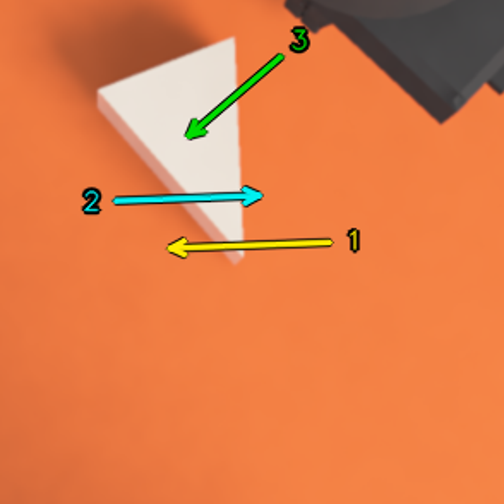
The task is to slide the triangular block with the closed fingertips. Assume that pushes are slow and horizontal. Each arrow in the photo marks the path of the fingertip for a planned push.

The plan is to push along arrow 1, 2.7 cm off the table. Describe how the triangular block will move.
It slides, and turns clockwise by about 35° (seen from above).
